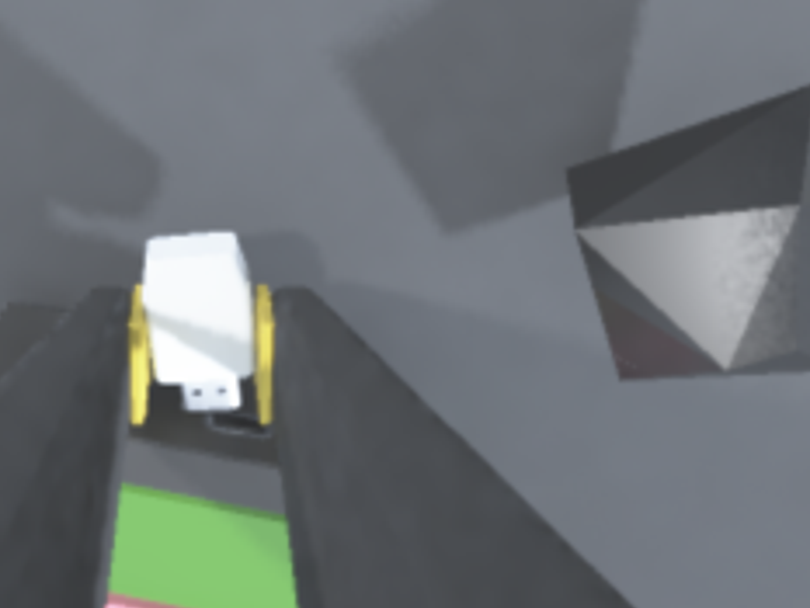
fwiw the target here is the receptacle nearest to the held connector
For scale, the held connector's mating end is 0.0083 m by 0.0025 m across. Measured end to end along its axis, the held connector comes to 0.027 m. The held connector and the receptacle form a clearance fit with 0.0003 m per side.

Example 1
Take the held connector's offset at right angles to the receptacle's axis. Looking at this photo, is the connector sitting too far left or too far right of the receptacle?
It's sitting too far left.
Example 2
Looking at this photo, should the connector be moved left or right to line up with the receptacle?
It should be moved right.
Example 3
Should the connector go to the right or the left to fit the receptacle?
It should go to the right.
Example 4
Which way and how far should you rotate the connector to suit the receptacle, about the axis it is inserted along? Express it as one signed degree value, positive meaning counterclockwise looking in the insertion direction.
-10.1°
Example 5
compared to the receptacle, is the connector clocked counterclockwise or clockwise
counterclockwise
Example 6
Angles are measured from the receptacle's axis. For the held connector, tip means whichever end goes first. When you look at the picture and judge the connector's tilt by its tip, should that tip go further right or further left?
The tip should go further left.
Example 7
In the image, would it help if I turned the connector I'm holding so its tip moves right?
No
